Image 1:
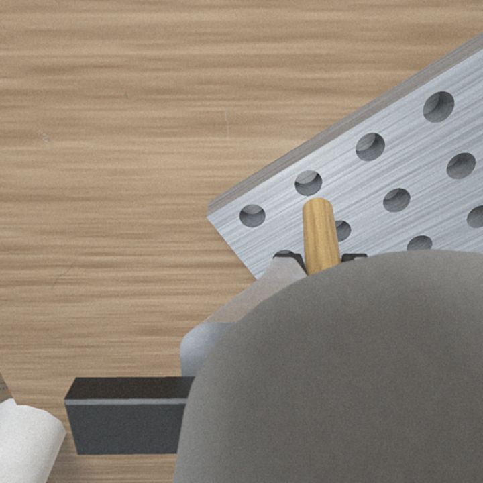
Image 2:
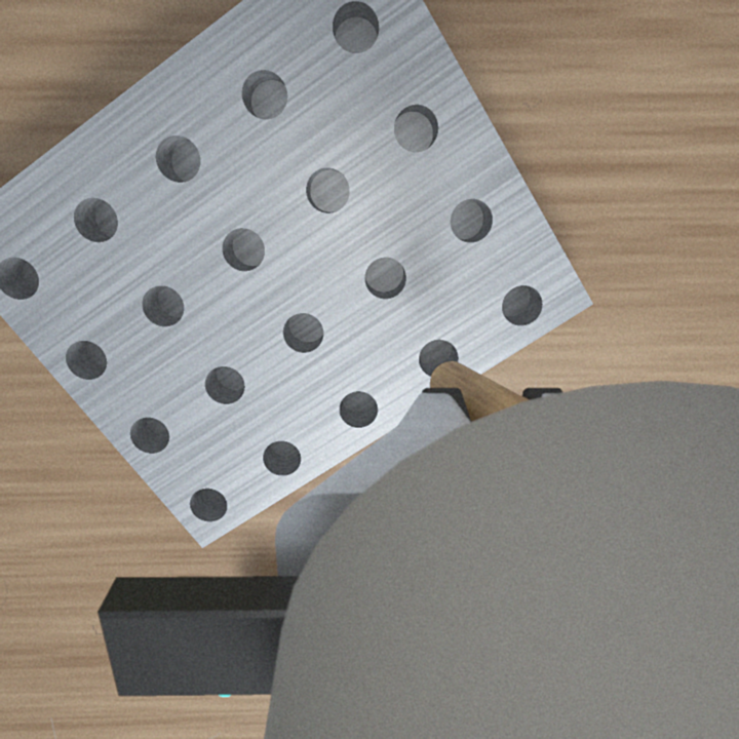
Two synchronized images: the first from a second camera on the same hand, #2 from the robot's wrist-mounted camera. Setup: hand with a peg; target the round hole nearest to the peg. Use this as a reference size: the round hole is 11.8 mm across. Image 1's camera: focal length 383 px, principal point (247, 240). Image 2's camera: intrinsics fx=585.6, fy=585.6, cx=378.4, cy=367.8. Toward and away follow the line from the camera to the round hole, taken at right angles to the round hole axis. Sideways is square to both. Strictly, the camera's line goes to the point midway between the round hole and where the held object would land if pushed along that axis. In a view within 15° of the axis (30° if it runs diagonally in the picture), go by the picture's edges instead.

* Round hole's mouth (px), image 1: (308, 183)
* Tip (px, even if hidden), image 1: (317, 208)
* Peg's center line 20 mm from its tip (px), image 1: (320, 242)
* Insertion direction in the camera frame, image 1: [-0.01, -0.52, 0.85]
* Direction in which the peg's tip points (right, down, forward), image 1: [0.08, -0.63, 0.77]
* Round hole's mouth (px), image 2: (438, 358)
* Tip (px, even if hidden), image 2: (450, 382)
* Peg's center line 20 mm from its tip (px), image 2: (471, 397)
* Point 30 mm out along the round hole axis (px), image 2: (453, 391)
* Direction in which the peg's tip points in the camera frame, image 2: [-0.12, -0.15, 0.98]
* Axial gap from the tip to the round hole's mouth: 2.32 cm
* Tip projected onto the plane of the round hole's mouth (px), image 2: (438, 358)
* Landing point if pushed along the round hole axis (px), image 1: (308, 183)
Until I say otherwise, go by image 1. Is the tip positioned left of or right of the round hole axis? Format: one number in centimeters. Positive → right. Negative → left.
-0.01
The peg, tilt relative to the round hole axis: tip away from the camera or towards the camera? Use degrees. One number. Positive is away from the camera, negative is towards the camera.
-5
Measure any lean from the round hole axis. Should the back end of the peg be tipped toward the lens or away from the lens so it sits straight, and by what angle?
Toward the lens, 5°
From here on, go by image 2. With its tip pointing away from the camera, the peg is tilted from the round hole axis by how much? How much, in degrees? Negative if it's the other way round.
5
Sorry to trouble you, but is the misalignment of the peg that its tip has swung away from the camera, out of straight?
Yes
